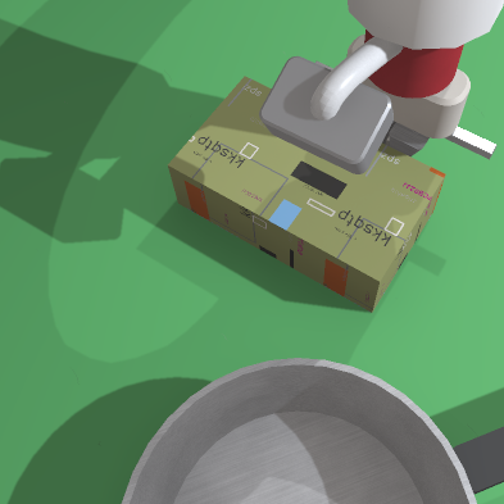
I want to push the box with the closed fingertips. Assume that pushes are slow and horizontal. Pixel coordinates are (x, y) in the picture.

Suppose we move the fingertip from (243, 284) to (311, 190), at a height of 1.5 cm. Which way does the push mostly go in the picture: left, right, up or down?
up

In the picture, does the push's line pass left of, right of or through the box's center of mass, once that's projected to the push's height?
Through it

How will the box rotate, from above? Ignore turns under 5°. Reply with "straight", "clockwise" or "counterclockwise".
straight
